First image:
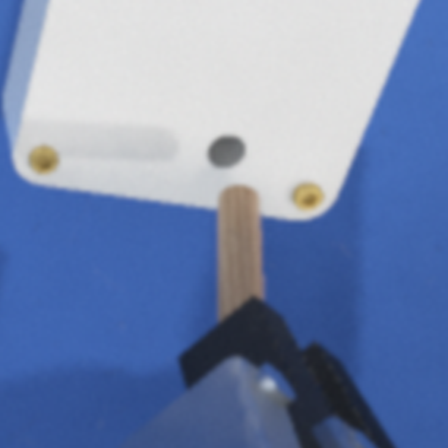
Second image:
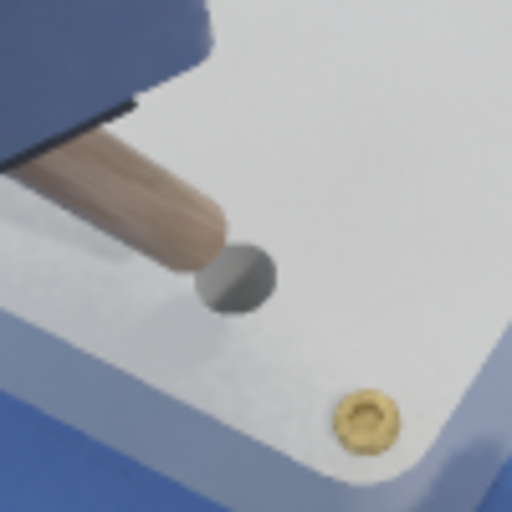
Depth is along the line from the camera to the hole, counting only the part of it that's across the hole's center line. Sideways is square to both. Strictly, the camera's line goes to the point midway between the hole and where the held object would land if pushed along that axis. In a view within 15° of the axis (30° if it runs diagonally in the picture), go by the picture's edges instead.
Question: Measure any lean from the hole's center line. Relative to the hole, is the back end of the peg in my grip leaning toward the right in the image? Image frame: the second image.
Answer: No
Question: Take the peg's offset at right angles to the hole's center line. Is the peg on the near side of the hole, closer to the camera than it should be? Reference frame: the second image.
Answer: Yes
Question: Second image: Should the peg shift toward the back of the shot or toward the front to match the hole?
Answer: Toward the back
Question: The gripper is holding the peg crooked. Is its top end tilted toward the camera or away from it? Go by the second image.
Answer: toward
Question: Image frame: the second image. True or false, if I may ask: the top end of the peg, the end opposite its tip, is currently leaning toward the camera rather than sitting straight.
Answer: True
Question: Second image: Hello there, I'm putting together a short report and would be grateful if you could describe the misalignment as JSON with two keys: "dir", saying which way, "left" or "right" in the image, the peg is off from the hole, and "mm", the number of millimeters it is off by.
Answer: {"dir": "left", "mm": 2.3}
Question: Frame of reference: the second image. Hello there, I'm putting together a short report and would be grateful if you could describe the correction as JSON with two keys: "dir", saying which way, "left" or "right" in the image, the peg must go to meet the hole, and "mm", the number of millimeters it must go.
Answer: {"dir": "right", "mm": 2.3}
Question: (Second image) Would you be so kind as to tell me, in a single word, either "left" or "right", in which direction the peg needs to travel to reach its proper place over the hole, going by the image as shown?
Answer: right
